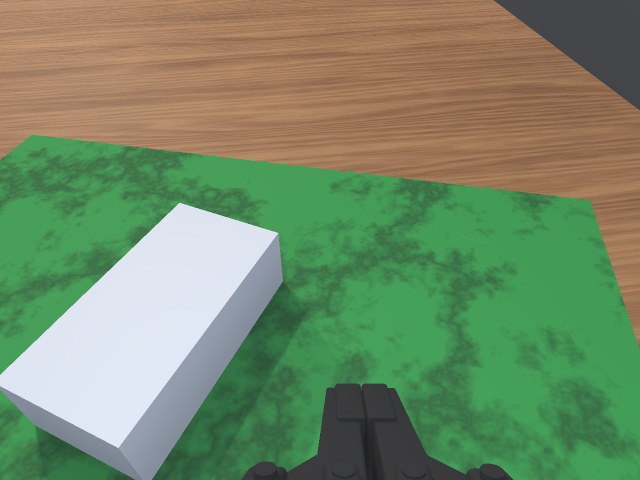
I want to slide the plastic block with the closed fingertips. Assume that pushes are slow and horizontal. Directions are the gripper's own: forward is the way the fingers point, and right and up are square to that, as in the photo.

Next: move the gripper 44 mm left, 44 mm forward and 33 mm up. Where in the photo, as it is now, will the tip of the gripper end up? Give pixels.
(235, 274)

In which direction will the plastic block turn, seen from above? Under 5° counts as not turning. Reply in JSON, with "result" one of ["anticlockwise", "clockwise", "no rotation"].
{"result": "anticlockwise"}

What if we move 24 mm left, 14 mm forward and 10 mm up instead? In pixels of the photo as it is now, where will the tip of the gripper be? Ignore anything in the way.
(281, 366)

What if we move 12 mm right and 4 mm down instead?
(403, 431)
